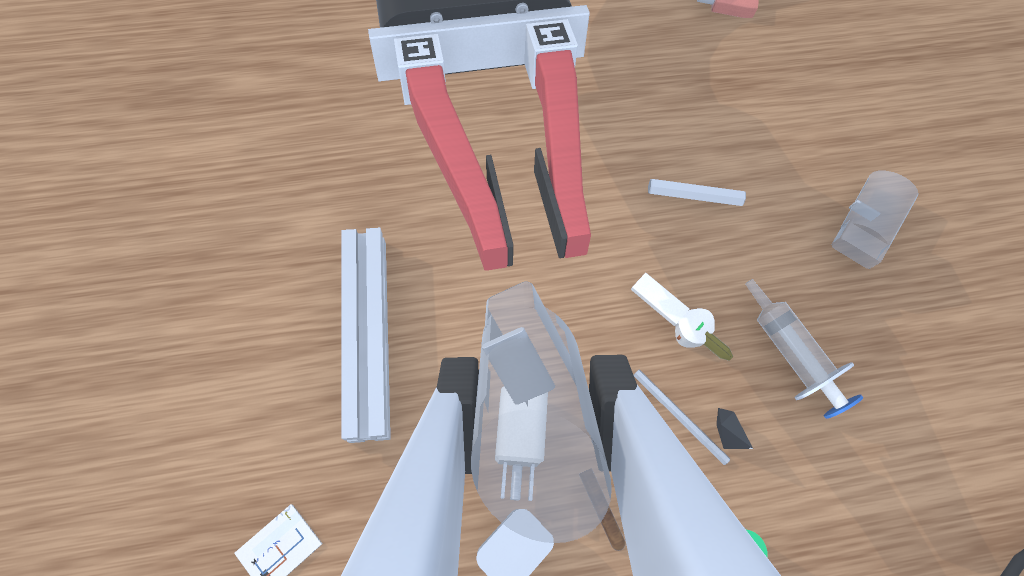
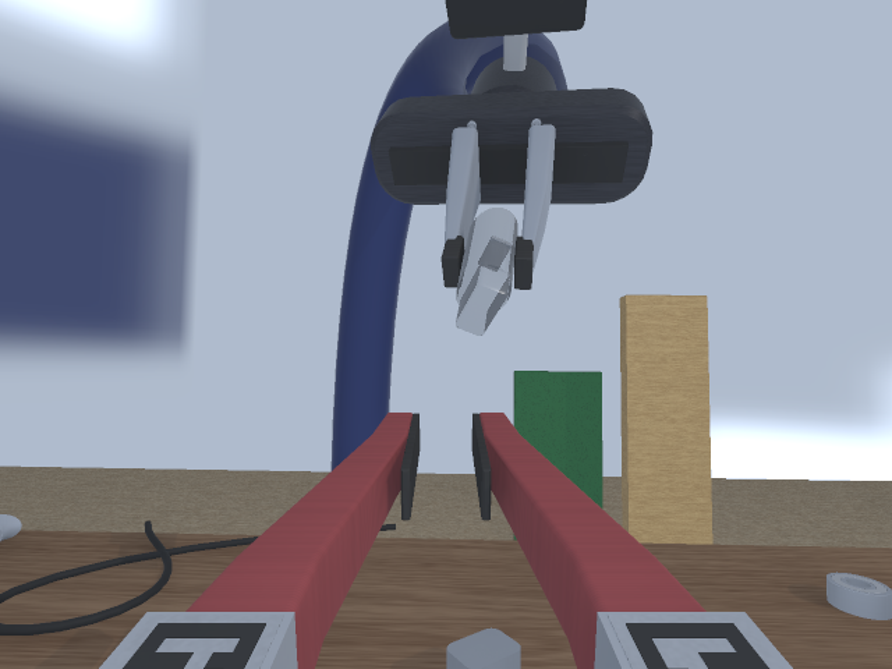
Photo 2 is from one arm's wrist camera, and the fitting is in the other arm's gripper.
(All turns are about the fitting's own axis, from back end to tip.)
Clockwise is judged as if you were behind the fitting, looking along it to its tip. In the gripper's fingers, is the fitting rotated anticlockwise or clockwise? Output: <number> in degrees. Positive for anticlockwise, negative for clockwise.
26
